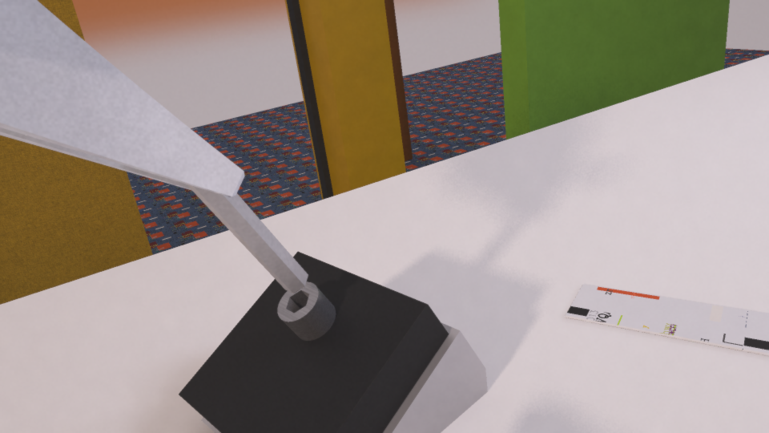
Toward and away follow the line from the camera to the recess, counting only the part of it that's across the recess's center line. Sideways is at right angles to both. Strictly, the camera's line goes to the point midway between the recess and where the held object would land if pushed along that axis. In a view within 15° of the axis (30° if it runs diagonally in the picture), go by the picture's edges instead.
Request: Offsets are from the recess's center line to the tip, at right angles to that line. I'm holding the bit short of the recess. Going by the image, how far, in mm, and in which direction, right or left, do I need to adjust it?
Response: 3.3 mm, left
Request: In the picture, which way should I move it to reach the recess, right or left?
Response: left
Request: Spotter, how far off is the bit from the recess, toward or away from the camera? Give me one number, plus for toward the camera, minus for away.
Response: +3.7 mm
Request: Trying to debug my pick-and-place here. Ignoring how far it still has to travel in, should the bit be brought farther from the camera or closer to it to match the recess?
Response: Farther
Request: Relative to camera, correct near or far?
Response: Far
